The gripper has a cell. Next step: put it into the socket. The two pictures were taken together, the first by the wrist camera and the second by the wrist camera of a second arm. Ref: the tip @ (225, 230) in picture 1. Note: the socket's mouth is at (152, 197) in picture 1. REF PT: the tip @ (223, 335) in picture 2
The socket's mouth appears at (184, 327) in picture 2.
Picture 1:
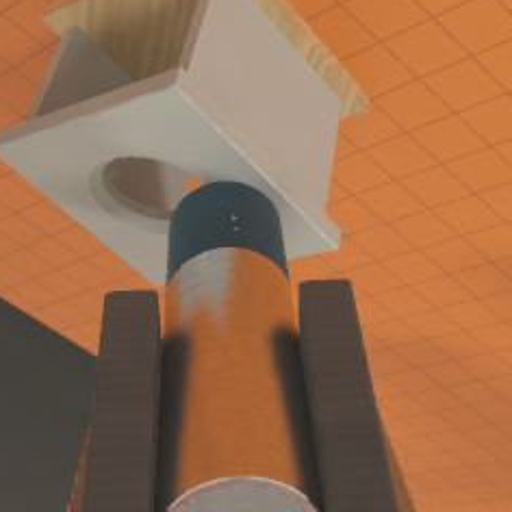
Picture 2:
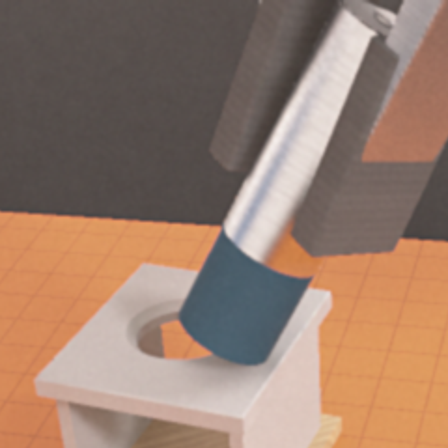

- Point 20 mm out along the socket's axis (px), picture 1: (124, 290)
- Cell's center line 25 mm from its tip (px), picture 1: (229, 313)
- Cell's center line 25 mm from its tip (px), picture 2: (277, 234)
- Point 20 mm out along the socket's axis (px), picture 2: (175, 245)
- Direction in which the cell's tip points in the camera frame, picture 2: [-0.44, 0.73, 0.51]
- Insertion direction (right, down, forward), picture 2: [0.05, 0.78, 0.62]
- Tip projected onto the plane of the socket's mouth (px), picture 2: (224, 356)
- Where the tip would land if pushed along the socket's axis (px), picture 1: (230, 207)
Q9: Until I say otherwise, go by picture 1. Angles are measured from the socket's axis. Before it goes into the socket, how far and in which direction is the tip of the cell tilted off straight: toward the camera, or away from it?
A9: 29° away from the camera
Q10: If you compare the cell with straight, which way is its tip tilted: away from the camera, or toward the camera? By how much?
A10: Away from the camera, 29 degrees
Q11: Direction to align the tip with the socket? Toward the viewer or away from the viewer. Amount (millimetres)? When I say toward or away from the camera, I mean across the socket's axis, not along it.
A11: 3.9 mm away
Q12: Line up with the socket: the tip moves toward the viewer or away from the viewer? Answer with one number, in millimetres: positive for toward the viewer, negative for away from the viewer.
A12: -3.9
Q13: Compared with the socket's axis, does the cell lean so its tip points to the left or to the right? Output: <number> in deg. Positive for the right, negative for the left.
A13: -7
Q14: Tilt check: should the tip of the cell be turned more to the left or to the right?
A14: right
